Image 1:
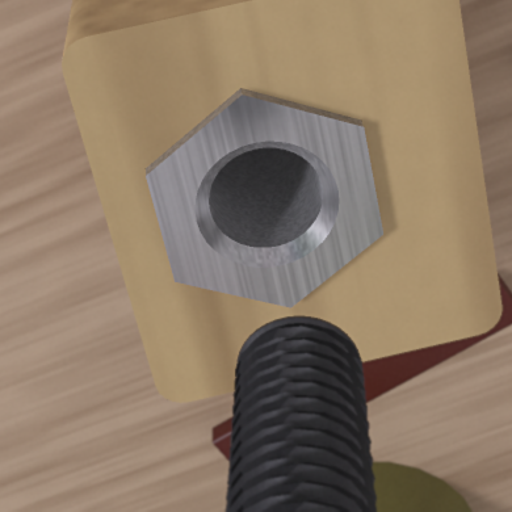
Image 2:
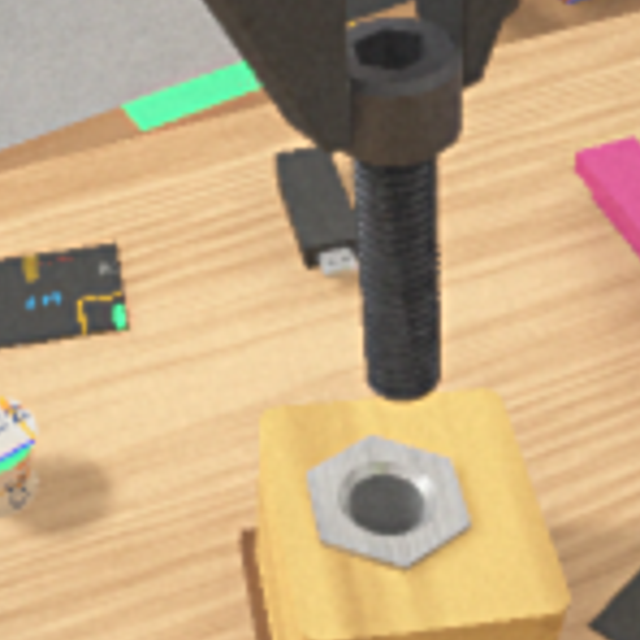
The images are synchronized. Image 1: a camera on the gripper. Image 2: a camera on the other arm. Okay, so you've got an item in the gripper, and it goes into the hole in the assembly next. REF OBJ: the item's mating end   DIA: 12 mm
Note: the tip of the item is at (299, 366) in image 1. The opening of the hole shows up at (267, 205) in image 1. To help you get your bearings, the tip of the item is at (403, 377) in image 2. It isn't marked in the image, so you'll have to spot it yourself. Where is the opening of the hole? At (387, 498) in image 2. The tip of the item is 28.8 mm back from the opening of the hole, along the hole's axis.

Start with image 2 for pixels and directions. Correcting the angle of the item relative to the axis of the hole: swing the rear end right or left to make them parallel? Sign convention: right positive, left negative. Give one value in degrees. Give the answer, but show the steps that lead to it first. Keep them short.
Tip at (403, 377)
50 mm back along its center line: (393, 106)
If it were straight, that would be at (436, 110)
The difference has a component of 43.6 px left
At about 7.55 px/mm, that's 43.6 / 7.55 = 5.8 mm
Its rear end leans asin(5.8 / 50) = 7° that way, so its tip points right
Final answer: 7
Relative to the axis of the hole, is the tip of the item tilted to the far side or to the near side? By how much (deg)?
0°
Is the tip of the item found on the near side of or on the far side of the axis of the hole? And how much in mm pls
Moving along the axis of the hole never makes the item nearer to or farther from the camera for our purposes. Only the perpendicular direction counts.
0.0 mm
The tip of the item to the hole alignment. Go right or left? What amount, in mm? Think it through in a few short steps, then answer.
Tip at (403, 377), hole at (387, 498)
Gap along the axis ≈ 28.8 mm
Pushed straight in, it lands at (388, 498)
Its miss has a component of 0.5 px right
Scale that way ≈ 6.01 px/mm
Offset = 0.5 / 6.01 = 0.1 mm
Final answer: 0.1 mm left
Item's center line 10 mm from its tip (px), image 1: (300, 441)
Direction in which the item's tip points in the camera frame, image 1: [0.00, -0.37, 0.93]
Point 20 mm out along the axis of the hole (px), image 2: (397, 416)
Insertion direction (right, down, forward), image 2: [-0.10, 0.80, 0.60]
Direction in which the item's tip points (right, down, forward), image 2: [0.02, 0.81, 0.59]
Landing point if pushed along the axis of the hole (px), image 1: (268, 206)
